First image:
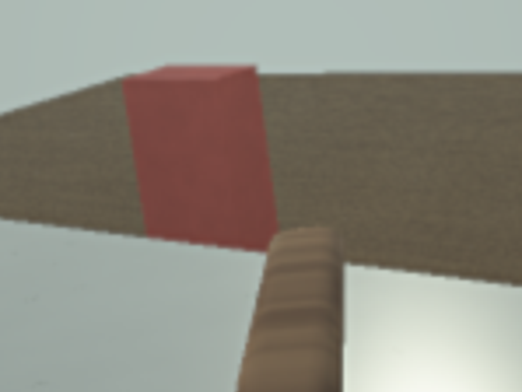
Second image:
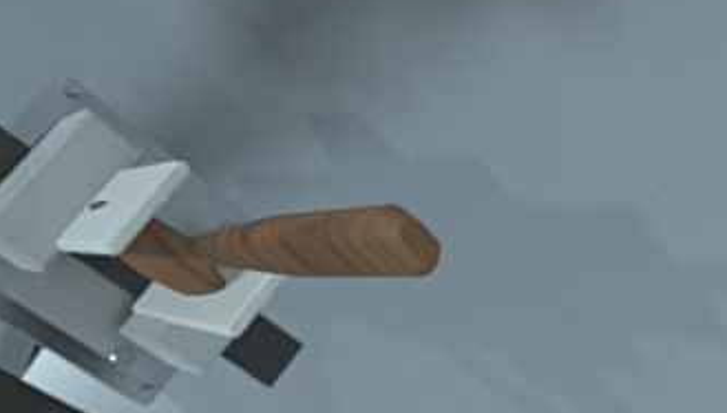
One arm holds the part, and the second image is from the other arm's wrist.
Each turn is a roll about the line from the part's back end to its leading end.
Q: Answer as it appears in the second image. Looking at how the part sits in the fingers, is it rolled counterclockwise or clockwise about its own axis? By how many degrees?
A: clockwise, 4.5 degrees
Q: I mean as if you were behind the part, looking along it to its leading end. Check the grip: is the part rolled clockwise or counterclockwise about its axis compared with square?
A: counterclockwise
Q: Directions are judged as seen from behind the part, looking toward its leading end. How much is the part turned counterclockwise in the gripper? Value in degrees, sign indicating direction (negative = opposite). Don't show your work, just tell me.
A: 4.5
